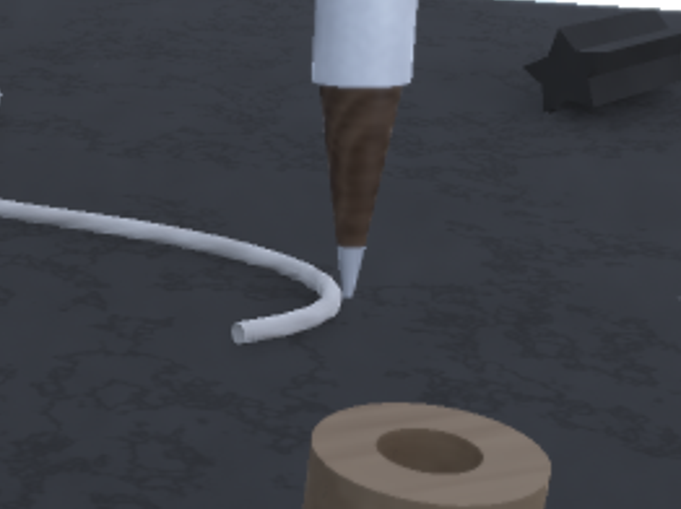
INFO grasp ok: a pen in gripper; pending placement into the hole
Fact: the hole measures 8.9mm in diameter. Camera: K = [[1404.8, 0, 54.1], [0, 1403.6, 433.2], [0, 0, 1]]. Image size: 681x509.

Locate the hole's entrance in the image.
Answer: (429, 450)
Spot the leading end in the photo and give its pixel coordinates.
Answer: (347, 296)
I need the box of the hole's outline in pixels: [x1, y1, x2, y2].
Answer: [376, 428, 483, 474]
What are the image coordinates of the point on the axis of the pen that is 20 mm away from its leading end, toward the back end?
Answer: (363, 49)
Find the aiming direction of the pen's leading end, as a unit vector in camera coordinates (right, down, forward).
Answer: [0.02, 0.93, 0.37]
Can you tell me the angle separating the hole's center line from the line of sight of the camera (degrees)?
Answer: 65°
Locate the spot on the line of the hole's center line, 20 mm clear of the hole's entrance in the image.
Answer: (465, 221)
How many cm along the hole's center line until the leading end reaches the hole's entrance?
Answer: 1.2 cm
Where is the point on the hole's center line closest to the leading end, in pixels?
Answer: (450, 316)
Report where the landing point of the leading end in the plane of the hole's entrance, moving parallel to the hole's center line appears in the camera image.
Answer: (331, 426)
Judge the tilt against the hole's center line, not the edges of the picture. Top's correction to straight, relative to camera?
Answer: 3° toward the camera.
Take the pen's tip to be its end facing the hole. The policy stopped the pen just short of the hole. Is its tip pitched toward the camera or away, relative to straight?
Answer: Its tip is pitched toward the camera.
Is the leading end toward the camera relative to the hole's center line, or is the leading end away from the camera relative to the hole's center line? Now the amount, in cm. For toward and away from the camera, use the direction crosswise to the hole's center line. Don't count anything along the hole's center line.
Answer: away, 0.2 cm
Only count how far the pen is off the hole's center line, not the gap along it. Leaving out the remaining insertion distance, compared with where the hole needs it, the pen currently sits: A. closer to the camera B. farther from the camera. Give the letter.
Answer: B
